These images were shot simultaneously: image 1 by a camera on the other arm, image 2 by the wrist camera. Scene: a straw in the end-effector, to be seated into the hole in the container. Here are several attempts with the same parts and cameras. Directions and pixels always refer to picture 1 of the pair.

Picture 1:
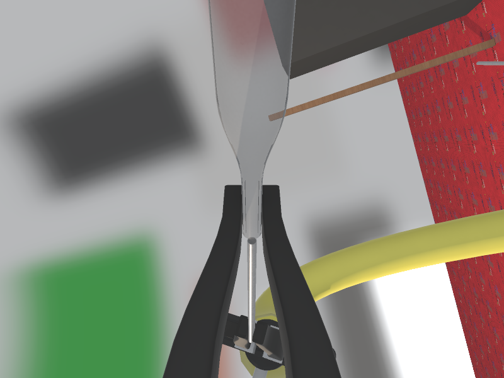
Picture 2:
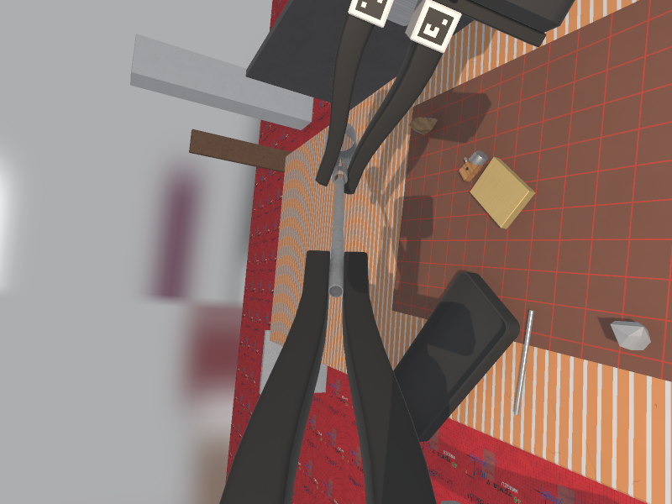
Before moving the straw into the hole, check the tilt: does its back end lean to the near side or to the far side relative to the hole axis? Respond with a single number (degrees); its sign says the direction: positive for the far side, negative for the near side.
0
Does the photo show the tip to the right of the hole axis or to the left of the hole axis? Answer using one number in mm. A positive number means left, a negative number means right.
0
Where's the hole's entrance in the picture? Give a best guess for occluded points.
(252,232)
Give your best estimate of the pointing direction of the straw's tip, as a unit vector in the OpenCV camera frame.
[0.00, -0.75, -0.66]

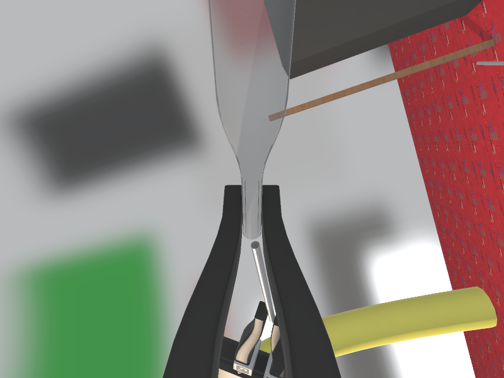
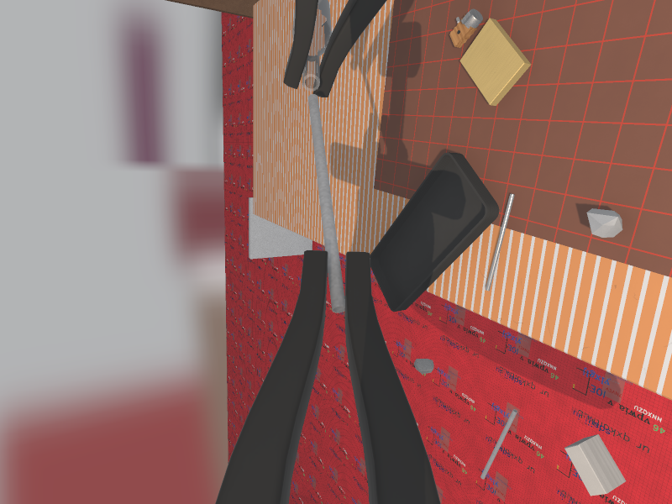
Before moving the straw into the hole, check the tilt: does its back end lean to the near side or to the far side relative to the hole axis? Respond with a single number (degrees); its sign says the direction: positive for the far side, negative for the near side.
8
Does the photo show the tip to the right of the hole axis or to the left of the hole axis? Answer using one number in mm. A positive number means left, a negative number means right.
-2
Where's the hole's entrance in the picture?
(252,232)
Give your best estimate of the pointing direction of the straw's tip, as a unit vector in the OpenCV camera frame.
[-0.13, -0.65, -0.75]
